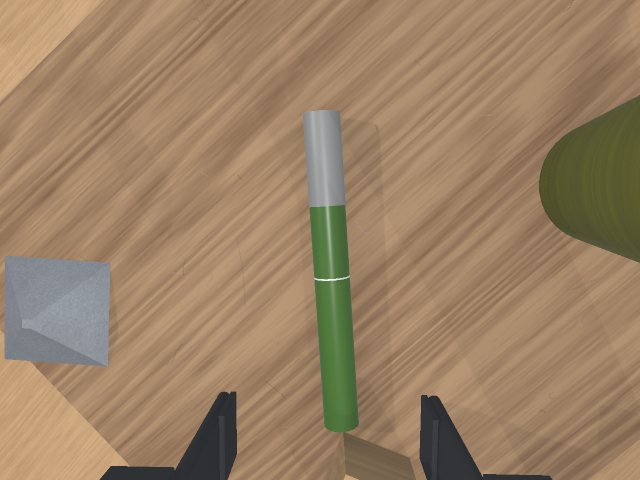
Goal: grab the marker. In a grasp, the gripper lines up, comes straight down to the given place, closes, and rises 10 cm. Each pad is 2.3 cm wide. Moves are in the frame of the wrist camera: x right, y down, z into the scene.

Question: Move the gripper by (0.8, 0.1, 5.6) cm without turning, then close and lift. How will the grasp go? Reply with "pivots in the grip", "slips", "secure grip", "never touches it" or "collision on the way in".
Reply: secure grip

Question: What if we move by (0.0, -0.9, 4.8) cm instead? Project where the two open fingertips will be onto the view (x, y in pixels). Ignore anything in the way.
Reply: (256, 360) and (396, 362)

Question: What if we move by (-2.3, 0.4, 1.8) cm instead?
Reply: (184, 415) and (348, 418)
